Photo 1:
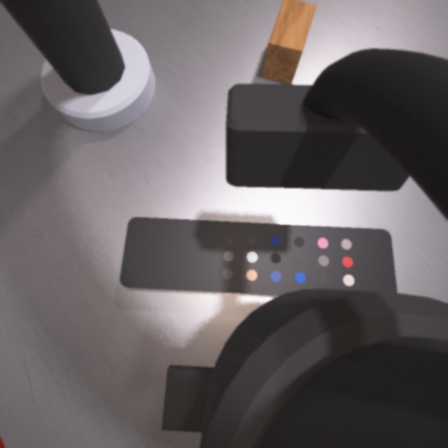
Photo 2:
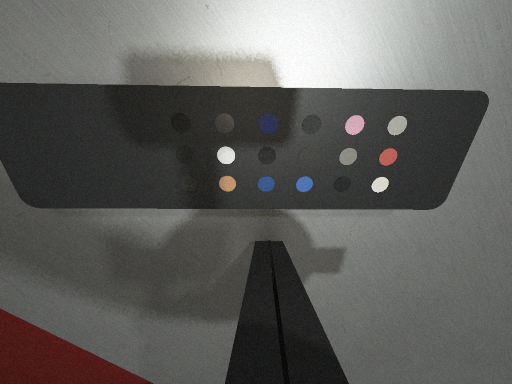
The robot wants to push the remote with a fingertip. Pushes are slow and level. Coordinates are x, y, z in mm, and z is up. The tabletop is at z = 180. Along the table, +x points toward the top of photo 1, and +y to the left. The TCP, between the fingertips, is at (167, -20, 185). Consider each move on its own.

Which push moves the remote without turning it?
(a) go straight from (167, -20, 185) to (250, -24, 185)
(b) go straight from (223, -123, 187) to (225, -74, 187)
(b)

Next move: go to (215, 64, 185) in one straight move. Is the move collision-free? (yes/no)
no

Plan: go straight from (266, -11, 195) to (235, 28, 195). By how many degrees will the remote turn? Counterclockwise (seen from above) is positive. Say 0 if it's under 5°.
15

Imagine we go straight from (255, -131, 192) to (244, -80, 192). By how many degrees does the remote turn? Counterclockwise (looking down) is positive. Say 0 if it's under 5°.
0

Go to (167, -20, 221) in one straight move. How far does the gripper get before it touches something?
All the way

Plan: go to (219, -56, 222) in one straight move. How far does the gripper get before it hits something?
All the way

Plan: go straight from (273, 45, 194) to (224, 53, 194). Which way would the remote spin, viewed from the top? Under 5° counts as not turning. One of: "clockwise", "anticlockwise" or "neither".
anticlockwise

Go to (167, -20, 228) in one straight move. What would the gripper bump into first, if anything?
Nothing
